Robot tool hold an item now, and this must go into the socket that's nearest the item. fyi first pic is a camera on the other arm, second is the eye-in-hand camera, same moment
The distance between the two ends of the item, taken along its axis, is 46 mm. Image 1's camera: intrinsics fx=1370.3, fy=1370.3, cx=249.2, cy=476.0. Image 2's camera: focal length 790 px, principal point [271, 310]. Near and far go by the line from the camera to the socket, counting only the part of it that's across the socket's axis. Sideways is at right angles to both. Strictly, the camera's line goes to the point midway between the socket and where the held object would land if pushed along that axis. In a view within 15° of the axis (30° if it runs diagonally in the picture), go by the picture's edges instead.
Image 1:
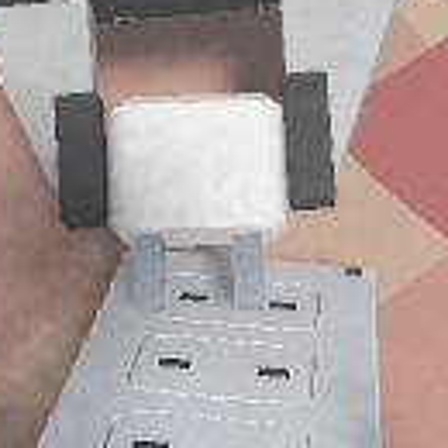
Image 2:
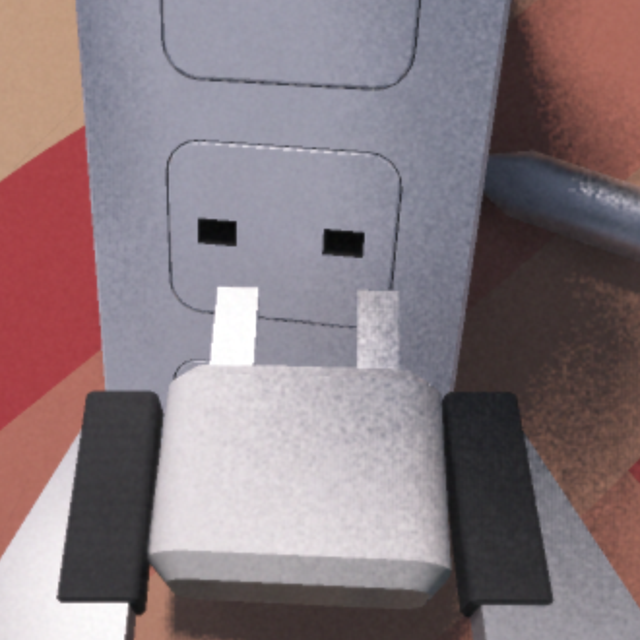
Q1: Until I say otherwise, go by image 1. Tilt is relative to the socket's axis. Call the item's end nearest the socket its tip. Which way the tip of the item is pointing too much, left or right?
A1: It points too much to the right.

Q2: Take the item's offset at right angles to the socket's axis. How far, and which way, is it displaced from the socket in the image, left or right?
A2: 6.4 mm left

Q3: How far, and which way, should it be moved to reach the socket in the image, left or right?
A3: 6.4 mm right

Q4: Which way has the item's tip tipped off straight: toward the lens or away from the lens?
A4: Toward the lens, by 35°.

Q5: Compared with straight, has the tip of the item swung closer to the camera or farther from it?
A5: closer

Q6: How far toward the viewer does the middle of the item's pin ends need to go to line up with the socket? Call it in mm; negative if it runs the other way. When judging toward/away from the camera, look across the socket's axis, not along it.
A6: 5.1

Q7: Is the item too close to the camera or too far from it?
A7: Too far

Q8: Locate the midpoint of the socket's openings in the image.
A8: [224, 367]

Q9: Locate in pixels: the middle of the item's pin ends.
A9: [198, 309]

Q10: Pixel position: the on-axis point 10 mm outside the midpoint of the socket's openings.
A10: [227, 325]

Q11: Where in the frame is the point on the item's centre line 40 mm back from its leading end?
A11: [197, 134]

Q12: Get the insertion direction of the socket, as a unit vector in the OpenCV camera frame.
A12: [-0.07, 0.88, 0.47]

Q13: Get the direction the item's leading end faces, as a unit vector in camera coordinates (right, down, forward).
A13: [0.01, 0.99, -0.11]

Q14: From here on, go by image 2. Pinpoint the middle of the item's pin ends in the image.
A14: [307, 293]

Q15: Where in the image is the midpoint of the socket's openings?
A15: [279, 237]

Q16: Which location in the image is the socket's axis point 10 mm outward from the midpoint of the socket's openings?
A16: [268, 259]

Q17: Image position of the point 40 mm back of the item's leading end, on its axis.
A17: [298, 546]

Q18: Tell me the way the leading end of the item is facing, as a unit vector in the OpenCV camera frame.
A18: [0.05, -0.86, 0.50]

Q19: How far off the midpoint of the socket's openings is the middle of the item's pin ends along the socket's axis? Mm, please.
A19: 11.3 mm

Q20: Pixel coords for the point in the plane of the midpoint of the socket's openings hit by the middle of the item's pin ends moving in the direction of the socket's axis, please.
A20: [317, 266]

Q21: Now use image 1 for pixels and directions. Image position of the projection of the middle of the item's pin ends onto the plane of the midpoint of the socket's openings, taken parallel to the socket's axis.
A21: [195, 356]

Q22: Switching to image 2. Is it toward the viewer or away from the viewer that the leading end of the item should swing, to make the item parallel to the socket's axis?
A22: Away

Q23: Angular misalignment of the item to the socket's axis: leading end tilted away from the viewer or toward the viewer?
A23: Toward
